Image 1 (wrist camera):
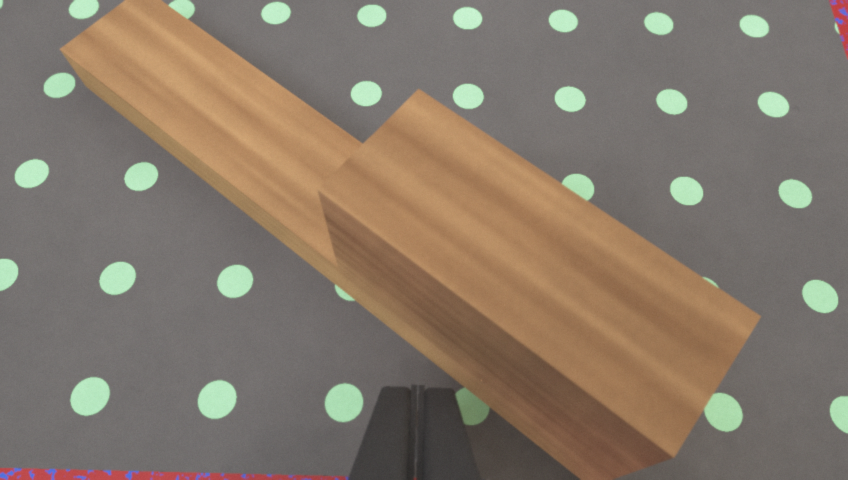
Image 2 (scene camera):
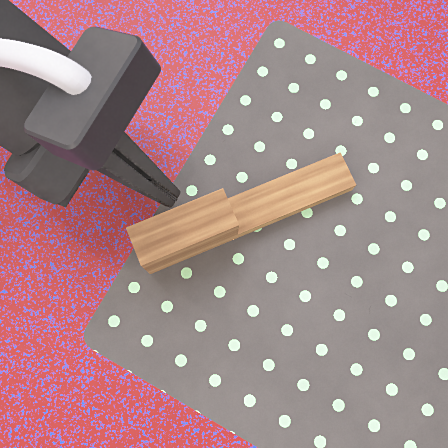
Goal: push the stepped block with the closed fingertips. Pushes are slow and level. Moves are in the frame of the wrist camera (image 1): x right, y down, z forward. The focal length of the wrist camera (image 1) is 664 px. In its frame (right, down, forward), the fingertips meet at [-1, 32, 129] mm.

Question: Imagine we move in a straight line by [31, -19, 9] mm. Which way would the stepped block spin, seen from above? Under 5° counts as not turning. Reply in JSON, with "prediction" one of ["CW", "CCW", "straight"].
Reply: {"prediction": "CCW"}
